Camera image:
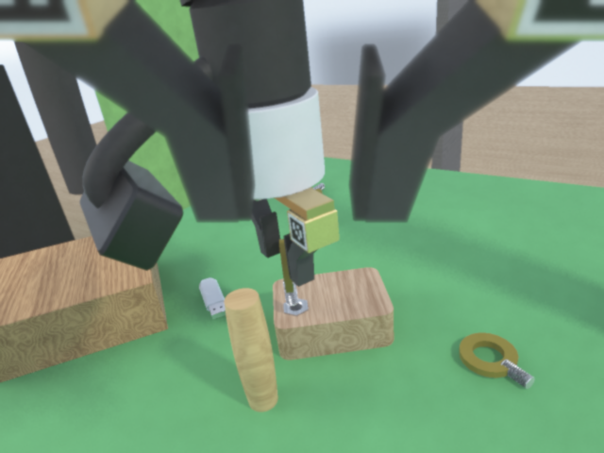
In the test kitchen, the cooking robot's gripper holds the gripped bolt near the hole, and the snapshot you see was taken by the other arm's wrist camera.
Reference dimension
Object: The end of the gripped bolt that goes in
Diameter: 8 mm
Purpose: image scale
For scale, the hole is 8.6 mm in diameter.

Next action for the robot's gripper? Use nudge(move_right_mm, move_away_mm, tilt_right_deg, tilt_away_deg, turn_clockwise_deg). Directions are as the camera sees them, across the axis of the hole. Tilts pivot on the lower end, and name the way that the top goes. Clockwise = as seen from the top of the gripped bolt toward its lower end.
nudge(1.8, 7.1, 0, -1, 0)

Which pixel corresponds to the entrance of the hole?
(295,306)

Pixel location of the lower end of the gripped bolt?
(292,302)

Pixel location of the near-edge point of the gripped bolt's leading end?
(292,306)

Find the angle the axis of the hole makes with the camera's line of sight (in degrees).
52

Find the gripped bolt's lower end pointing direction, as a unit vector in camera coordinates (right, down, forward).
[0.11, 0.89, 0.45]

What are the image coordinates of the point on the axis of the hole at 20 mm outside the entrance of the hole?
(292,281)

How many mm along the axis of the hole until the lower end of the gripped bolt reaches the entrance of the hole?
9 mm

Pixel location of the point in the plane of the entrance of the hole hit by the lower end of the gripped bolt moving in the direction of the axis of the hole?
(293,313)
